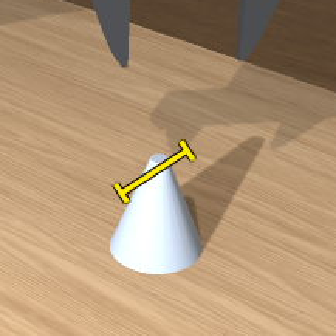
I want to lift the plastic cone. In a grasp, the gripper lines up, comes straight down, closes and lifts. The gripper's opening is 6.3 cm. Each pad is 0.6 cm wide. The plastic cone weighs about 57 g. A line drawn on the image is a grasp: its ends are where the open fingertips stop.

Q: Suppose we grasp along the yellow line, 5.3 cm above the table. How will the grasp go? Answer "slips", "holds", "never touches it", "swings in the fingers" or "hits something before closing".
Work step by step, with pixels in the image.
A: Open fingertips: (121, 193) and (187, 150)
Way in: clear.
The fingers overlap it by 0.8 cm from their tips.
Width at the pads: 1.6 cm
Once gripped, the pads press on it about 20° from head-on.
Weight: about 57 g
Center of mass: (156, 220), 0.1 cm horizontally from the middle of where it's gripped
The pads can hold that.
Answer: holds
